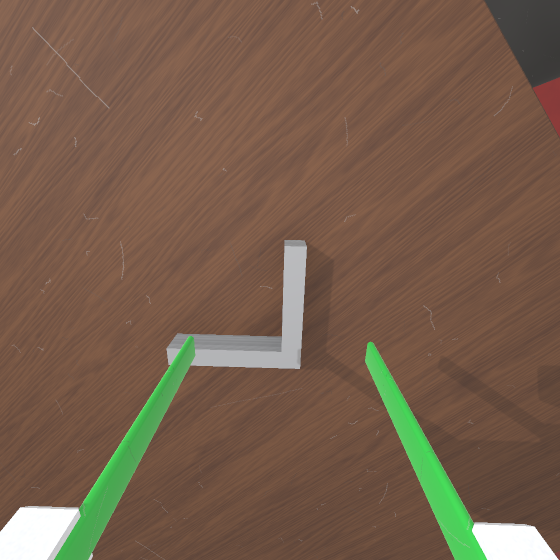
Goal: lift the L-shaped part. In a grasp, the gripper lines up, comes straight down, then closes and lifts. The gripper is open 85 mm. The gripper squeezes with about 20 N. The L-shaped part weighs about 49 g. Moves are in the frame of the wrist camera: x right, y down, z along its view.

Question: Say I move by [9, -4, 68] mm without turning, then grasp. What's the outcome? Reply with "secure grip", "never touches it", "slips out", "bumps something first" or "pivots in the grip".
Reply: secure grip

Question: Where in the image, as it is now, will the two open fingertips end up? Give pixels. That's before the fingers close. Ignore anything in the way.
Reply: [235, 319] and [349, 323]

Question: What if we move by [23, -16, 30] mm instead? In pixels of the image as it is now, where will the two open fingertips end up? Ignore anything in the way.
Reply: [248, 307] and [388, 311]

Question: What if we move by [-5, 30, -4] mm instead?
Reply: [181, 410] and [357, 416]

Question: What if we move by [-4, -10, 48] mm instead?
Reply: [210, 313] and [336, 317]

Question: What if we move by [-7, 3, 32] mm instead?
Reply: [199, 338] and [337, 342]

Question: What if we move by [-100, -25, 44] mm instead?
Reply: [63, 292] and [192, 296]

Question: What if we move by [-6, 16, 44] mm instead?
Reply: [205, 354] and [335, 358]

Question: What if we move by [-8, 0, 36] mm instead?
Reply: [199, 332] and [335, 336]
